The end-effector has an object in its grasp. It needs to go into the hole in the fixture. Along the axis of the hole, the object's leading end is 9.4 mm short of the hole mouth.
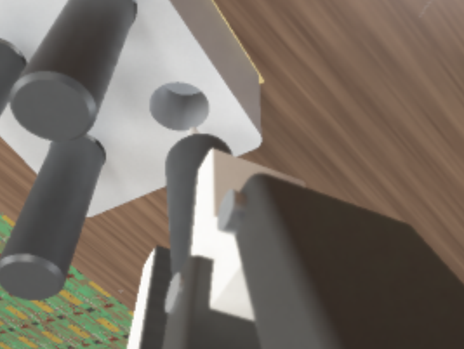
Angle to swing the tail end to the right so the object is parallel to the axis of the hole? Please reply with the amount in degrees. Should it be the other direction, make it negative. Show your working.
Tip at (193, 130)
10 mm back along its center line: (196, 148)
If it were straight, that would be at (189, 157)
The difference has a component of 5.2 px to the right
At about 4.25 px/mm, that's 5.2 / 4.25 = 1.2 mm
Its tail end leans asin(1.2 / 10) = 7° that way, so its tip points to the left
Final answer: -7
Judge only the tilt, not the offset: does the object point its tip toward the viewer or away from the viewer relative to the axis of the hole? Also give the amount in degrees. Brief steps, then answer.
Tip at (193, 130)
10 mm back along its center line: (196, 148)
If it were straight, that would be at (189, 157)
The difference has a component of 8.5 px toward the viewer
At about 3.25 px/mm, that's 8.5 / 3.25 = 2.6 mm
Its tail end leans asin(2.6 / 10) = 15° that way, so its tip points away from the viewer
Final answer: Away, 15°
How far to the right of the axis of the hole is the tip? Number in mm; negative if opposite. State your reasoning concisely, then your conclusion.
Tip at (193, 130), hole at (179, 107)
Gap along the axis ≈ 9.4 mm
Pushed straight in, it lands at (196, 108)
Its miss has a component of 16.8 px to the right
Scale that way ≈ 3.77 px/mm
Offset = 16.8 / 3.77 = 4.5 mm
Final answer: 4.5
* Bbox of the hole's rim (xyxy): [149, 82, 209, 130]
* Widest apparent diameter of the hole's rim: 61 px
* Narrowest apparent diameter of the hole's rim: 48 px
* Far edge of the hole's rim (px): (176, 130)
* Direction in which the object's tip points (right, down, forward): [-0.14, -0.30, 0.94]
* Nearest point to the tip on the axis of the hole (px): (175, 129)
